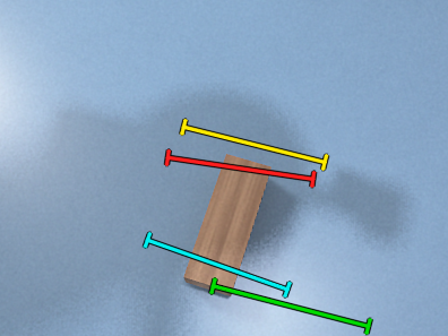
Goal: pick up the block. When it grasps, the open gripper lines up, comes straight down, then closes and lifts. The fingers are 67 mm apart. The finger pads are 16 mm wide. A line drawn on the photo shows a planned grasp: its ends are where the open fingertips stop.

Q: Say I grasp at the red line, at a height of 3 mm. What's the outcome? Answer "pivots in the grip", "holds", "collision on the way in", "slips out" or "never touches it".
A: holds
